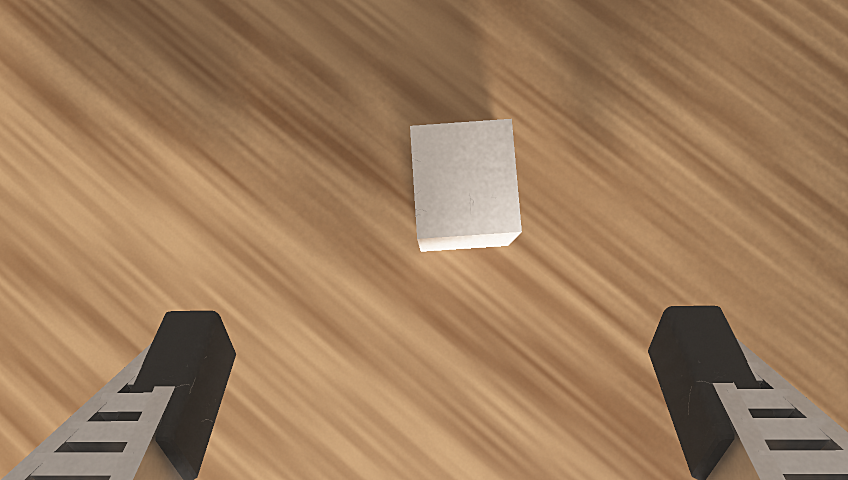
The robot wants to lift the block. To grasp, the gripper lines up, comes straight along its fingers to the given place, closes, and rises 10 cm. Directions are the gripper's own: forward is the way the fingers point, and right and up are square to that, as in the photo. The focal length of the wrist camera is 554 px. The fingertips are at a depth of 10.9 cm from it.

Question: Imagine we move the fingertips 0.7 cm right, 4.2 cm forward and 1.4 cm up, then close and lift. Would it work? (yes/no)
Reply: yes

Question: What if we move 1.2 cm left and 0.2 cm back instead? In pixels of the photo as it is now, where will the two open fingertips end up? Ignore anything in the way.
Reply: (167, 344) and (598, 340)
